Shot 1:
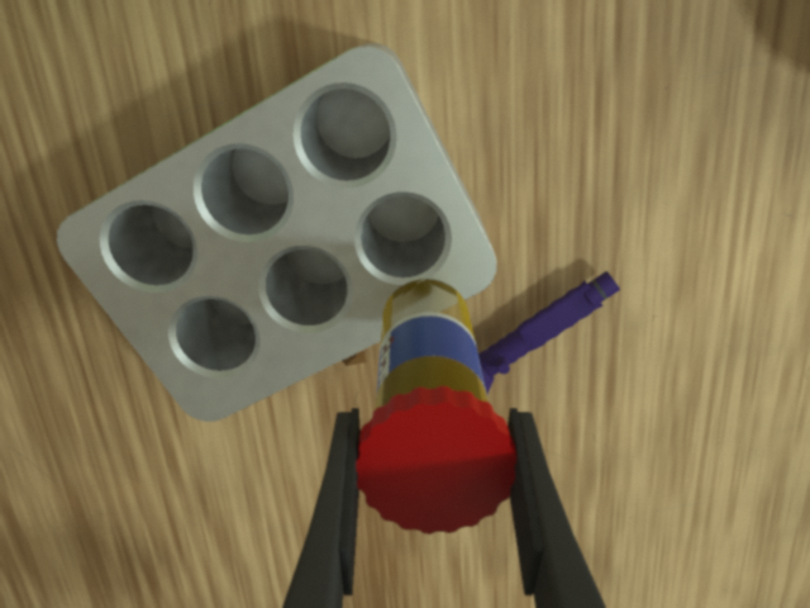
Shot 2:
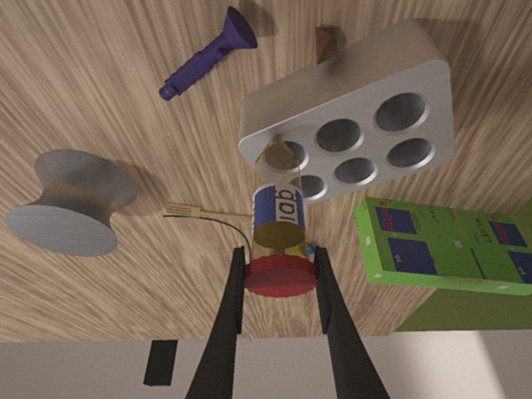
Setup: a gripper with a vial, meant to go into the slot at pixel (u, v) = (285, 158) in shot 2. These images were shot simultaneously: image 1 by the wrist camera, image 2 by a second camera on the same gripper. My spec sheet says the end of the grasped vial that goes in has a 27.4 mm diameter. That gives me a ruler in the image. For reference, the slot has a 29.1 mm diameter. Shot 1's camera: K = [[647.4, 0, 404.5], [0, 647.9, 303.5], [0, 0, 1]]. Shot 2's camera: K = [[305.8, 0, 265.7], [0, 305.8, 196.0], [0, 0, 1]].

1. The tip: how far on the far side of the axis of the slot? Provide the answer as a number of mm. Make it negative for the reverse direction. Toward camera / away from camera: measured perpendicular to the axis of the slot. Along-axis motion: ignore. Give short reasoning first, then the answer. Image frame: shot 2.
Shot 2: tip at (276, 139), slot at (285, 158)
Shot 1: tip at (423, 288), slot at (403, 239)
Let g be the gap along the axis, d the offset away from shot 2's camera, and s the offset to the right in shot 2
s ≈ -5.9 mm
In shot 2 it looks -12.4 mm out along the axis: 0.71 g + 0.7 d + 0.01 s = -12.4
In shot 1 it looks 17.0 mm out along the axis: 0.29 g - 0.95 d + 0.07 s = 17.0
Solving: g = 0.5 mm, d = -18.2 mm
So: -18.2
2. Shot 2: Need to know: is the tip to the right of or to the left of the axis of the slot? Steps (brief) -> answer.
Tip at (276, 139), slot at (285, 158)
Gap along the axis ≈ 0.5 mm
Pushed straight in, it lands at (276, 139)
Its miss has a component of 8.7 px to the left
Scale that way ≈ 1.46 px/mm
Offset = 8.7 / 1.46 = 6.0 mm
So: left
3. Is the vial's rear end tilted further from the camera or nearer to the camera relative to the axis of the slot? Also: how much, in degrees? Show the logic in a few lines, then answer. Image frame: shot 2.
If it were straight, the vial would be seen about 42° from end-on
It's seen about 41° from end-on
Its rear end leans 42 - 41 = 1° nearer to the camera, so its tip points further from the camera
So: nearer, 1°
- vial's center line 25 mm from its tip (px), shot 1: (425, 319)
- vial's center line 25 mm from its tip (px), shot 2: (276, 167)
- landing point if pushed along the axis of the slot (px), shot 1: (423, 288)
